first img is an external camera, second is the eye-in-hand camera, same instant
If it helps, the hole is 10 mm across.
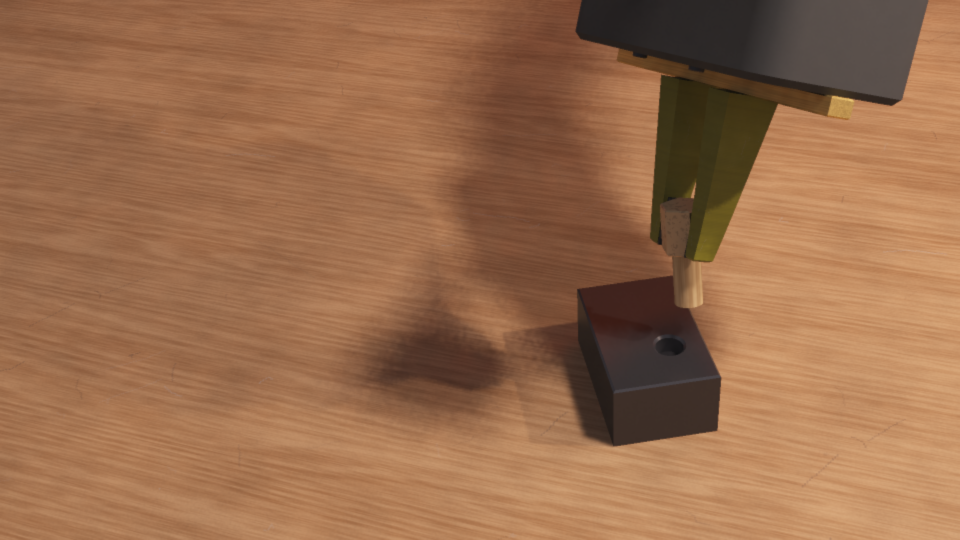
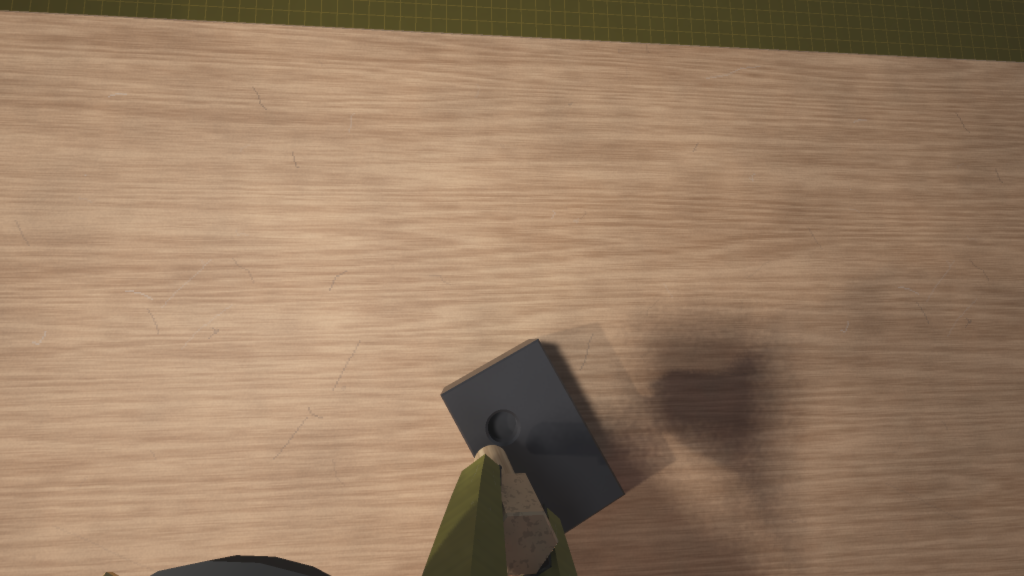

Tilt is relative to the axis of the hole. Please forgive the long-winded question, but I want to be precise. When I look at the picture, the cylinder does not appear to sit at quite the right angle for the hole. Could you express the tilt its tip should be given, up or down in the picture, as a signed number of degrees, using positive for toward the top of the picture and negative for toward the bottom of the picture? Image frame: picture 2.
-14°
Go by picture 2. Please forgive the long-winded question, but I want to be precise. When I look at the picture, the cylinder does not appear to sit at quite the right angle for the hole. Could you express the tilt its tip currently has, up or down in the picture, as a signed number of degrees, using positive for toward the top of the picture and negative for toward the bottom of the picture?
+14°
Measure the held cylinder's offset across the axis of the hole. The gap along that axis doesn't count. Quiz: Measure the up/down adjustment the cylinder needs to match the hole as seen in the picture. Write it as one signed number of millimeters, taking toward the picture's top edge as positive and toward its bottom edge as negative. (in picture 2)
+7 mm
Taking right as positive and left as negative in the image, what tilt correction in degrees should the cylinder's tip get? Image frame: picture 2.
8°
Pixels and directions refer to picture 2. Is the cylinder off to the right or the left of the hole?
It's off to the left.
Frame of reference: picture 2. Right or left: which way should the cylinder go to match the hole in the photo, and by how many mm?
Right, 5 mm
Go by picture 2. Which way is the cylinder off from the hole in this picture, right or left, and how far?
Left, 5 mm
